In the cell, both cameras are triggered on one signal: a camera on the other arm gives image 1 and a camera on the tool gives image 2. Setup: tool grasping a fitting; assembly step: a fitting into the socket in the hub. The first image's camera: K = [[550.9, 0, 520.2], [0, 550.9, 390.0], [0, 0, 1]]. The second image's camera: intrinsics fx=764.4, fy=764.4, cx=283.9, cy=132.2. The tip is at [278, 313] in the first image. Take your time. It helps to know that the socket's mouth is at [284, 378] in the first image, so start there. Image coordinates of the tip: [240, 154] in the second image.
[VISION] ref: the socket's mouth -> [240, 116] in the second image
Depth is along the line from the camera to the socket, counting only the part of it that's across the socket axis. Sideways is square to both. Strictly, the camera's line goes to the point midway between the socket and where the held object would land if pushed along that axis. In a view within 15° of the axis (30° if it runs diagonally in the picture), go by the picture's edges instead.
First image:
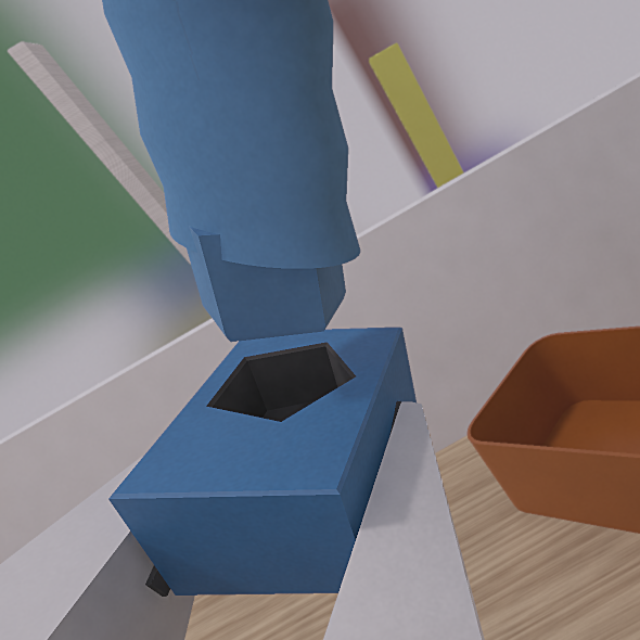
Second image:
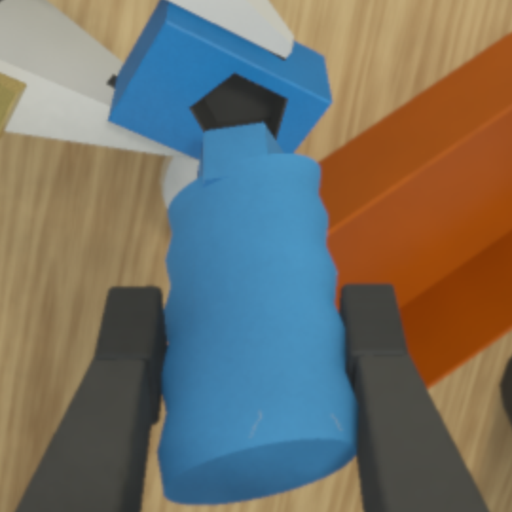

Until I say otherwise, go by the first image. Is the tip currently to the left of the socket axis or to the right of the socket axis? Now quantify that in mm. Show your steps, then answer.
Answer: Tip at [278, 313], socket at [284, 378]
Gap along the axis ≈ 10.6 mm
Pushed straight in, it lands at [298, 374]
Its miss has a component of 15.4 px right
Scale that way ≈ 6.93 px/mm
Offset = 15.4 / 6.93 = 2.2 mm
=> right, 2.2 mm
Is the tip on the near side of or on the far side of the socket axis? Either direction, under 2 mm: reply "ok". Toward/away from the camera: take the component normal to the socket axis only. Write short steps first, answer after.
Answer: The first image: tip at [278, 313], socket at [284, 378]
The second image: tip at [240, 154], socket at [240, 116]
Let g be the gap along the axis, d the offset away from the first image's camera, and s the offset to the right in the first image
s ≈ 2.2 mm
In the first image it looks 9.2 mm out along the axis: 0.86 g + 0.51 d - 0.01 s = 9.2
In the second image it looks 0.0 mm across the axis (right is positive): 1.0 d - 0.03 s = 0.0
Solving: g = 10.7 mm, d = 0.1 mm
=> ok
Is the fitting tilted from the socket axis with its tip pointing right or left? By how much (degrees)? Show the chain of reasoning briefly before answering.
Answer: Tip at [278, 313]
30 mm back along its center line: [227, 73]
If it were straight, that would be at [198, 75]
The difference has a component of 29.7 px right
At about 9.53 px/mm, that's 29.7 / 9.53 = 3.1 mm
Its back end leans asin(3.1 / 30) = 6° that way, so its tip points left
=> left, 6°
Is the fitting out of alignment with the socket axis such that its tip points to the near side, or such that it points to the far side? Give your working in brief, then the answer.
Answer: If it were straight, the fitting would be seen about 66° from end-on
It's seen about 68° from end-on
Its back end leans 68 - 66 = 2° to the far side, so its tip points to the near side
=> near side
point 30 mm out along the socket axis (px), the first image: [212, 176]
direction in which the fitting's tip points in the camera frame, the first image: [-0.03, 0.85, 0.52]
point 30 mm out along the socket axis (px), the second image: [241, 210]
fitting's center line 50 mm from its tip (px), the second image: [252, 374]
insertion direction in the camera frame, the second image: [-0.05, -0.59, 0.80]
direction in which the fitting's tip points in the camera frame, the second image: [-0.08, -0.67, 0.73]
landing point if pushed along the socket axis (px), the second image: [240, 124]
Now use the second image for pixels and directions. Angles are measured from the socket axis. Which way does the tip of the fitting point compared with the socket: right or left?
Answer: Left
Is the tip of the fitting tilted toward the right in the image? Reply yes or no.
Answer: no
